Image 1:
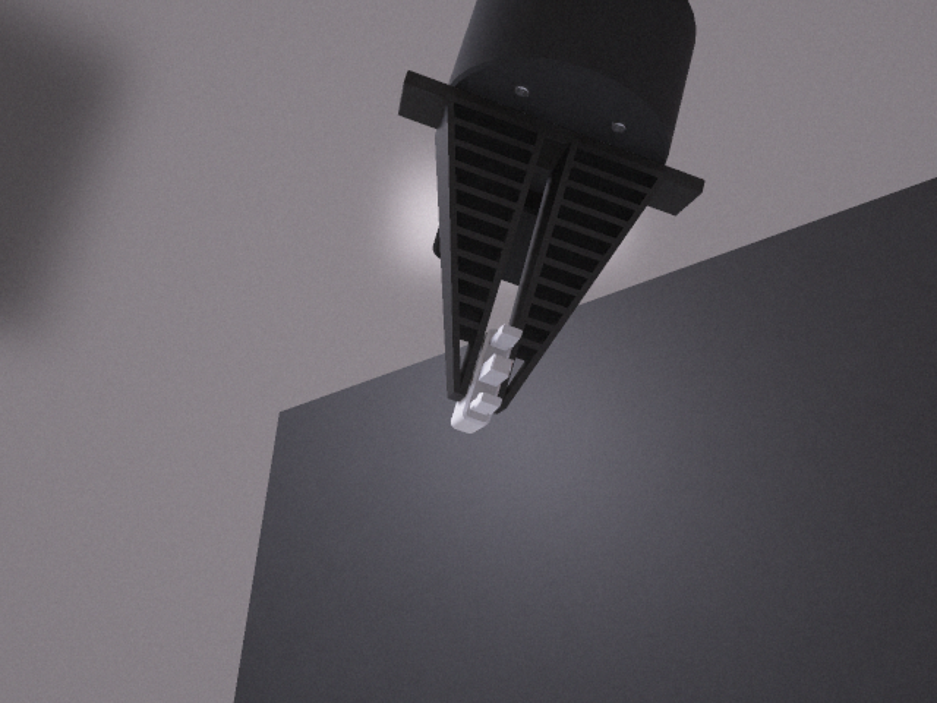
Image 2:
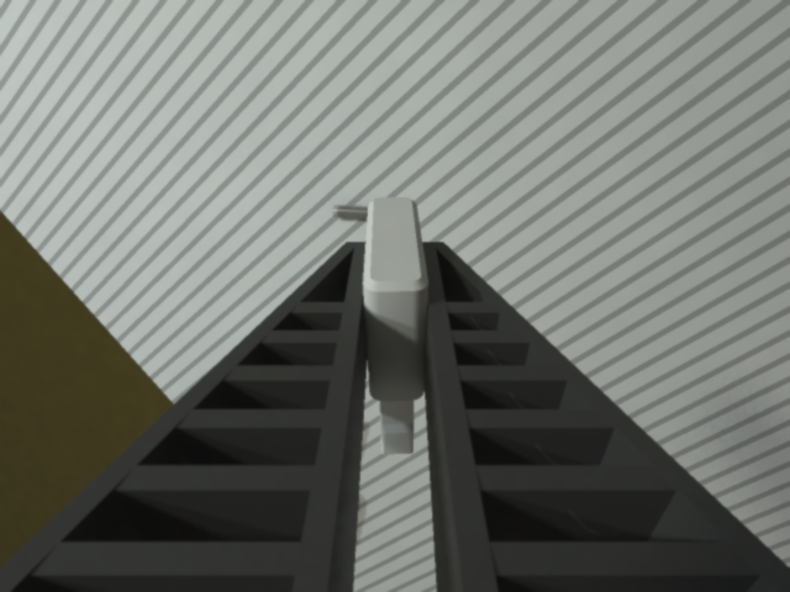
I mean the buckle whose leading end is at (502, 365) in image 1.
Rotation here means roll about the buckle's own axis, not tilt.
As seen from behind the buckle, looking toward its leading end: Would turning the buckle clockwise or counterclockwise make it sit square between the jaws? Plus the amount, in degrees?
Clockwise, 1°
